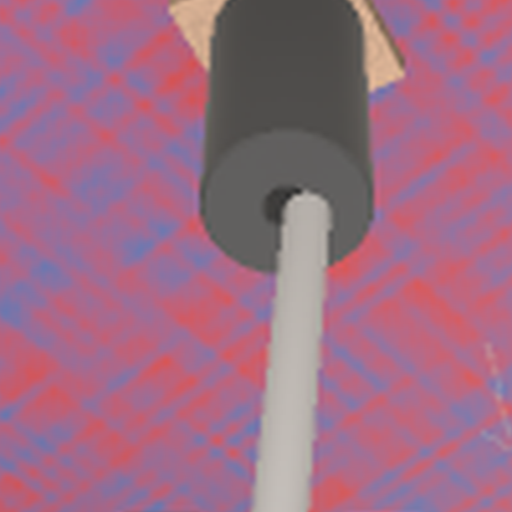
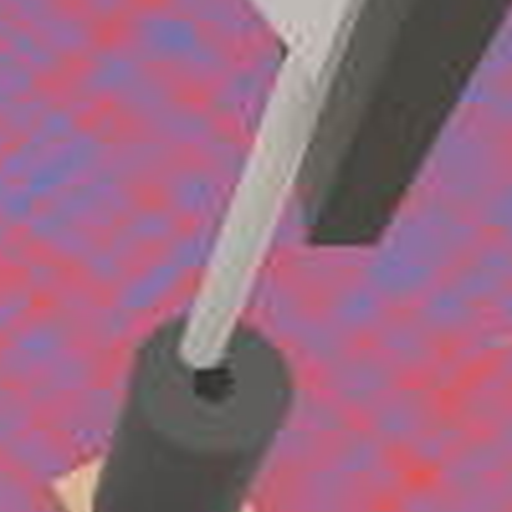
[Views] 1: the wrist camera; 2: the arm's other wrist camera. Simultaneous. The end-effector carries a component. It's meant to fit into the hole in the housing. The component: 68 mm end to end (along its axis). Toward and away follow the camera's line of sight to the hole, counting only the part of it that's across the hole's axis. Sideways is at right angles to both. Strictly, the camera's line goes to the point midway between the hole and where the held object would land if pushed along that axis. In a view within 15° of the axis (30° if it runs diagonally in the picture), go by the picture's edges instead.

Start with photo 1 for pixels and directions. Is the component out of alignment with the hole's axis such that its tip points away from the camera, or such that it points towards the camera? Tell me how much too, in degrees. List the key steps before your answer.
Tip at [307, 209]
30 mm back along its center line: [287, 425]
If it were straight, that would be at [309, 429]
The difference has a component of 3.0 px towards the camera
At about 9.78 px/mm, that's 3.0 / 9.78 = 0.3 mm
Its rear end leans asin(0.3 / 30) = 1° that way, so its tip points away from the camera
So: away, 1 degree
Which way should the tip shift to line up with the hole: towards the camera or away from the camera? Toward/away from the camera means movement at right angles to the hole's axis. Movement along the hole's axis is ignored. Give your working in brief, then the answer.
Photo 1: tip at [307, 209], hole at [286, 207]
Photo 2: tip at [199, 352], hole at [212, 381]
Let g be the gap along the axis, d the offset away from photo 1's camera, and s the offset to the right in photo 1
s ≈ 1.9 mm
In photo 1 it looks 0.1 mm out along the axis: 0.56 g + 0.83 d - 0.01 s = 0.1
In photo 2 it looks -2.2 mm across the axis (right is positive): 0.91 d - 0.41 s = -2.2
Solving: g = 2.5 mm, d = -1.6 mm
So: away
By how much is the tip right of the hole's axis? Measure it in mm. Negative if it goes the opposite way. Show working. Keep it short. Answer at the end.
Tip at [307, 209], hole at [286, 207]
Gap along the axis ≈ 2.5 mm
Pushed straight in, it lands at [307, 193]
Its miss has a component of 20.6 px right
Scale that way ≈ 10.95 px/mm
Offset = 20.6 / 10.95 = 1.9 mm
So: 1.9
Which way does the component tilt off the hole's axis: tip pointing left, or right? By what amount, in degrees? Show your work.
Tip at [307, 209]
30 mm back along its center line: [287, 425]
If it were straight, that would be at [309, 429]
The difference has a component of 21.7 px left
At about 12.95 px/mm, that's 21.7 / 12.95 = 1.7 mm
Its rear end leans asin(1.7 / 30) = 3° that way, so its tip points right
So: right, 3 degrees
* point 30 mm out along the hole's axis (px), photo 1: [285, 423]
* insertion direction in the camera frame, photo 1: [0.00, -0.61, 0.79]
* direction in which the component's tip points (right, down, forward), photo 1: [0.05, -0.60, 0.80]
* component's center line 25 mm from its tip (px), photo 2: [251, 220]
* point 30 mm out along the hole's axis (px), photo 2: [279, 207]
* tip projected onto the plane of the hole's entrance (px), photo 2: [195, 365]
